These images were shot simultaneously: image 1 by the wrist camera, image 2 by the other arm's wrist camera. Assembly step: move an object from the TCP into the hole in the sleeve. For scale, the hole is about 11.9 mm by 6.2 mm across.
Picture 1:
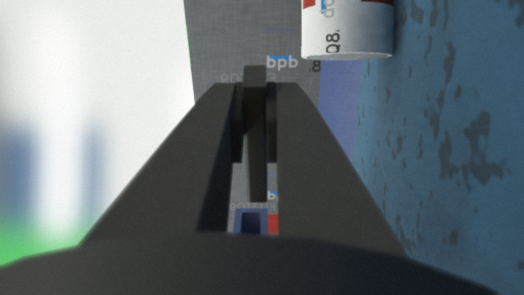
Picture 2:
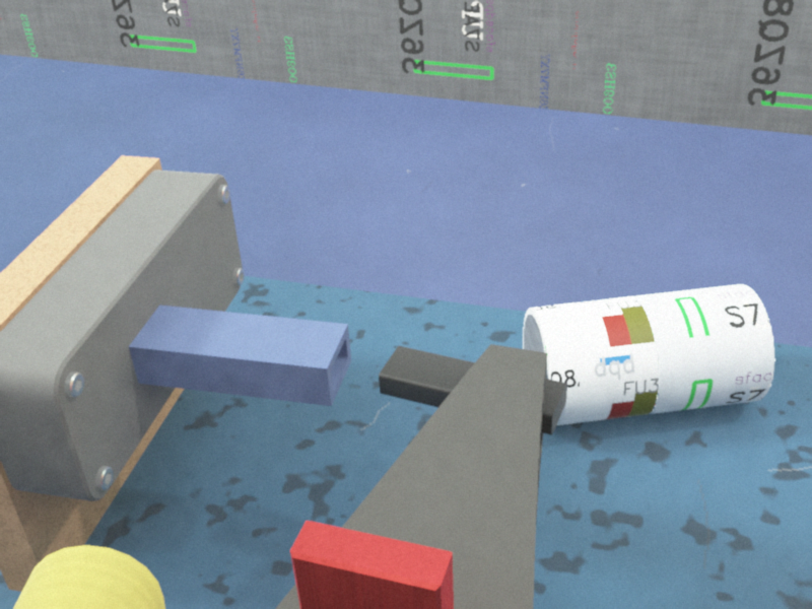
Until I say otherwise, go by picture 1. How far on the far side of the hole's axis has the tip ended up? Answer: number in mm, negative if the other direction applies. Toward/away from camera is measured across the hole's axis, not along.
+2.8
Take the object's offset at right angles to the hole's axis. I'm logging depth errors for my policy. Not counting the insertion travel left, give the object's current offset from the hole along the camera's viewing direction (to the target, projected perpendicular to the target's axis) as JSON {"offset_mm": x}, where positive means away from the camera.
{"offset_mm": 2.8}
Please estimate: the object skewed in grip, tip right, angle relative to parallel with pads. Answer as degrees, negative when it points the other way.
0
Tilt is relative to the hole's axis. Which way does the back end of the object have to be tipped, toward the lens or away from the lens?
Away from the lens
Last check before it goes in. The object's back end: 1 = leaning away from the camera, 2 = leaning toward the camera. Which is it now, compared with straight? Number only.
2
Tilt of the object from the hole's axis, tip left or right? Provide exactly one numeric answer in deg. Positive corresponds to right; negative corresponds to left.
0
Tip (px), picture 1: (257, 189)
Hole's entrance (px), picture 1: (250, 223)
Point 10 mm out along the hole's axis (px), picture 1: (250, 196)
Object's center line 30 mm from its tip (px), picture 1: (255, 106)
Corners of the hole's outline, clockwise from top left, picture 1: (241, 212), (261, 212), (260, 235), (239, 235)
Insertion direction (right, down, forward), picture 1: [0.01, 0.90, 0.44]
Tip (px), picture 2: (389, 369)
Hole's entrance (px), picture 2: (339, 364)
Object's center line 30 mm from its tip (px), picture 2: (517, 399)
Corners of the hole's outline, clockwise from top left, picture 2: (346, 337), (348, 359), (333, 392), (330, 370)
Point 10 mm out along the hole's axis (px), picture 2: (383, 369)
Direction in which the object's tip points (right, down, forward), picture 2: [-0.92, -0.19, 0.34]
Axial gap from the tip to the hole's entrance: 10.7 mm
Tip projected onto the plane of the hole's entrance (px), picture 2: (344, 364)
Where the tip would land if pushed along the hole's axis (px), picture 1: (258, 217)
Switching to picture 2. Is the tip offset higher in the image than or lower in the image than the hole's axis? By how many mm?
Higher, 0.1 mm
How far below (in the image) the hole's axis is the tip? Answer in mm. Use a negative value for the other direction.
-0.1
